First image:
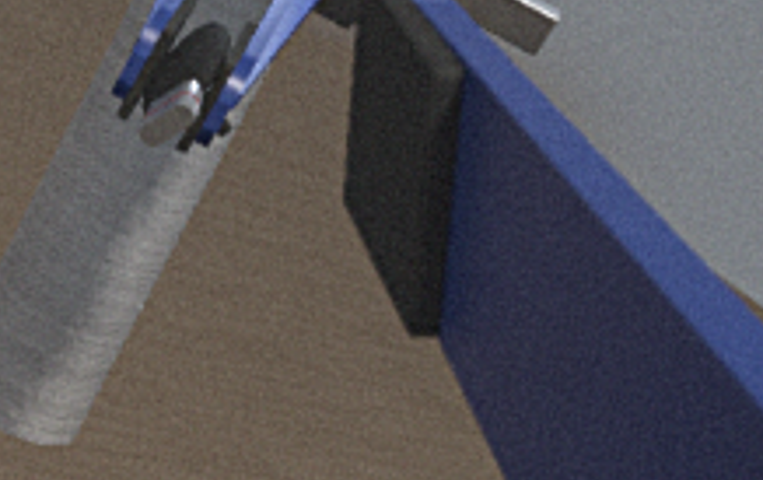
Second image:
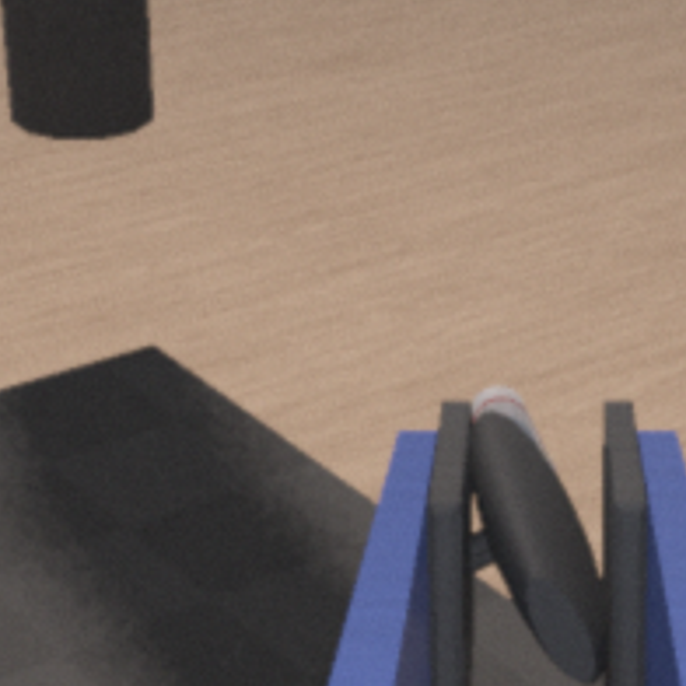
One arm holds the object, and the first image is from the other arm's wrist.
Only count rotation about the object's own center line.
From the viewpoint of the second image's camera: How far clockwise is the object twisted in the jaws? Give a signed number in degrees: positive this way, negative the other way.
-25

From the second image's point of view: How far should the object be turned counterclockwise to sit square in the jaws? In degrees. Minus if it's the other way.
-25

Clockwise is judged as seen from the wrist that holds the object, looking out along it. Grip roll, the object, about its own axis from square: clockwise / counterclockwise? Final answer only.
Counterclockwise
